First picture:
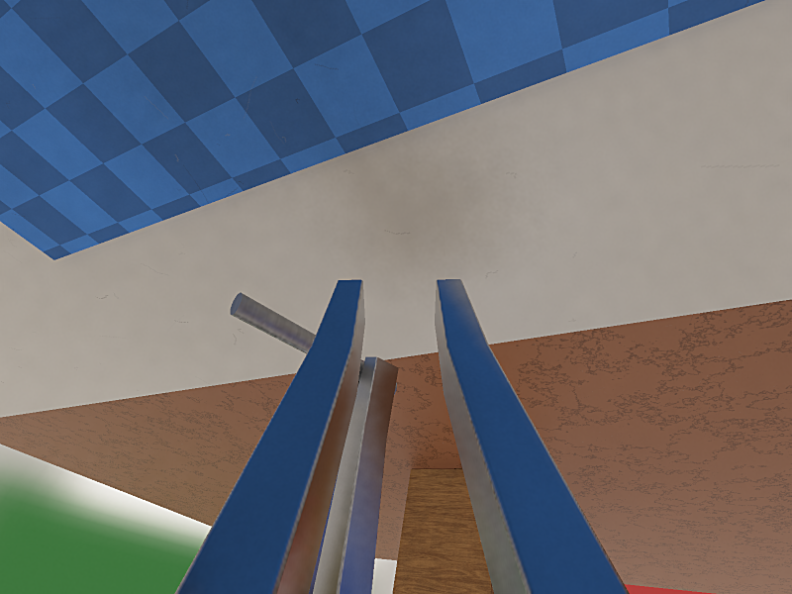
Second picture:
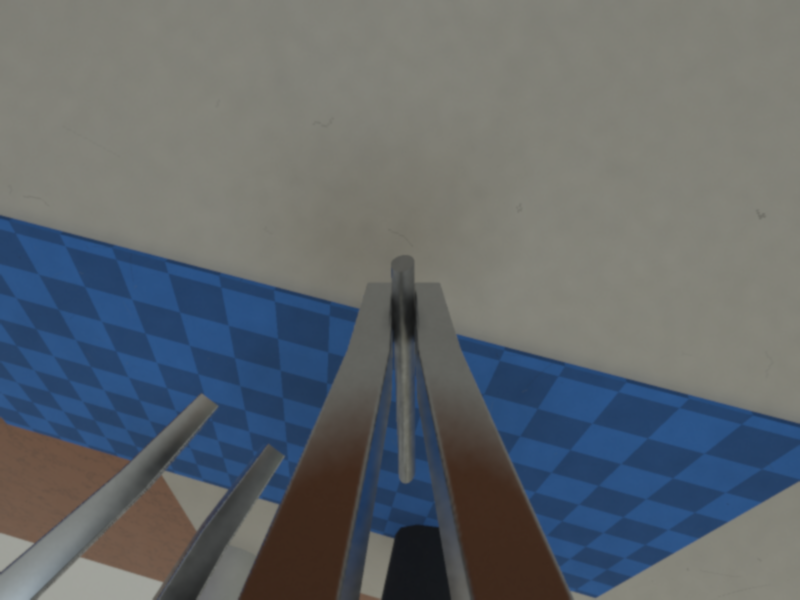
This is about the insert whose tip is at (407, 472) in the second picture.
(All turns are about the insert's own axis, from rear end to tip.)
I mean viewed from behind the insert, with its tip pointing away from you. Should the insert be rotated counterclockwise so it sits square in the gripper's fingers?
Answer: Yes
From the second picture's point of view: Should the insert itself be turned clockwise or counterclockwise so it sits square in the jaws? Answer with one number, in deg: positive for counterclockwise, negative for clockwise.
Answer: +13
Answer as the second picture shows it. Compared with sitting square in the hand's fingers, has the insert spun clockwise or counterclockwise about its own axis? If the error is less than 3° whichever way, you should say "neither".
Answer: Clockwise
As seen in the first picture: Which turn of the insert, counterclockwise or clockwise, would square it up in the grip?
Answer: Clockwise
